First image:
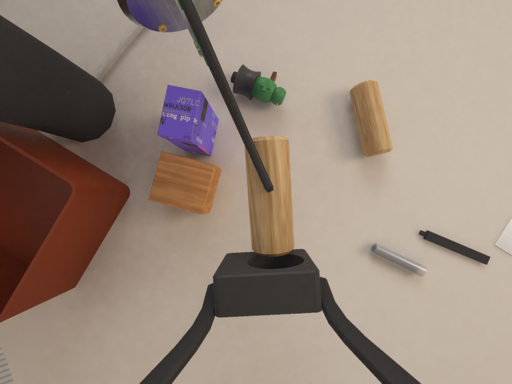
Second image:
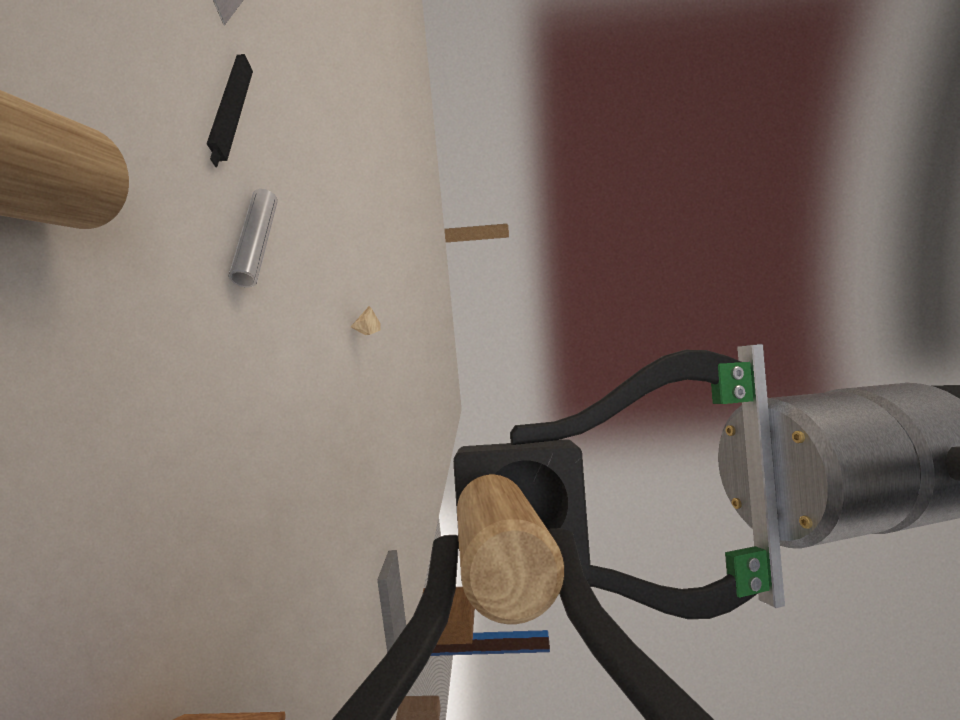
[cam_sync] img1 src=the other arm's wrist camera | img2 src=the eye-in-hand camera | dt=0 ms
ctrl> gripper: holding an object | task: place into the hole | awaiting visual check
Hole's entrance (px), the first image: [275, 260]
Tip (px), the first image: [273, 250]
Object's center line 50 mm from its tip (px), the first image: [267, 160]
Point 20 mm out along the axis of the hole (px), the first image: [272, 221]
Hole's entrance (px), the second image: [526, 502]
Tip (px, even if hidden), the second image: [491, 508]
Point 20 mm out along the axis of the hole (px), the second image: [529, 518]
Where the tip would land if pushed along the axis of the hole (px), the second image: [491, 506]
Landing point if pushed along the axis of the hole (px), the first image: [273, 255]

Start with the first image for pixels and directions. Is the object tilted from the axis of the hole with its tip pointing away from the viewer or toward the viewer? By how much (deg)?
Away, 5 deg

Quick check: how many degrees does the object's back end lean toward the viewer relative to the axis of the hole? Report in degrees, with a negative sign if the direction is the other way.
5

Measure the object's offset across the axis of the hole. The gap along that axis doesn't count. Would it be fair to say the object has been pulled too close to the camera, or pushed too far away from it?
pushed

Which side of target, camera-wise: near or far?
Far.

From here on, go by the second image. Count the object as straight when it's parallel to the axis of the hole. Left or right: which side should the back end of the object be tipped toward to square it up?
Left
